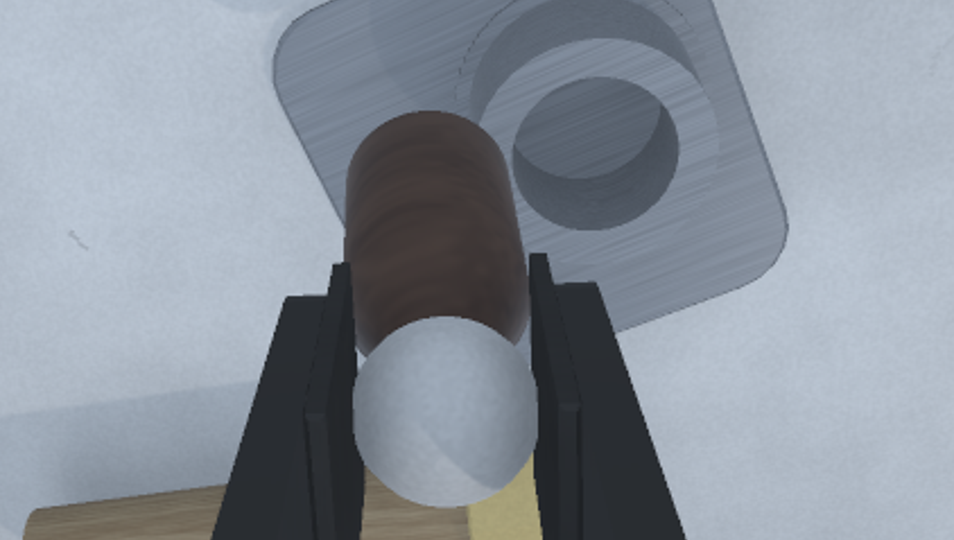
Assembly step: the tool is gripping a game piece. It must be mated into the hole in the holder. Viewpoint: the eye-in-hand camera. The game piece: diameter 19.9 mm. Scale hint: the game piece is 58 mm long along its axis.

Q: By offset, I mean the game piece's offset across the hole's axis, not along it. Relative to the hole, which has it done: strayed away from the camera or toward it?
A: toward
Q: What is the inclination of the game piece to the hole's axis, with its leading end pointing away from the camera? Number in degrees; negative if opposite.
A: -1
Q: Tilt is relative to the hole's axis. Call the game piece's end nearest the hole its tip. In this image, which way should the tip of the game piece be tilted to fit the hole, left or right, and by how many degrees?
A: Right, 2 degrees
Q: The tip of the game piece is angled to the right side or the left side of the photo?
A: It is angled to the left side.
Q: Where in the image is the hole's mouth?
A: (595, 156)
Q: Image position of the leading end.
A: (427, 185)
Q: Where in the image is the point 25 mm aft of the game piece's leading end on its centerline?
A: (435, 284)
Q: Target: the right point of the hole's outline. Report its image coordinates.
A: (679, 143)
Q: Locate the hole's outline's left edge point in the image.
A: (512, 168)
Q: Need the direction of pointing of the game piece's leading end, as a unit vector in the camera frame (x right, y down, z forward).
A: [0.03, -0.54, 0.84]
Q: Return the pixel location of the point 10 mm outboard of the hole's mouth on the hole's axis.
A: (603, 188)
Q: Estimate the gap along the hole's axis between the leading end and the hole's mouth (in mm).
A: 10.4
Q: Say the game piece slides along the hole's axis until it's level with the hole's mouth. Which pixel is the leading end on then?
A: (426, 151)
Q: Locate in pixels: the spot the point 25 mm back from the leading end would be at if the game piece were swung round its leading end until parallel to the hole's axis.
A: (428, 281)
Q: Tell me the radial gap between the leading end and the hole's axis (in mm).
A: 21.3
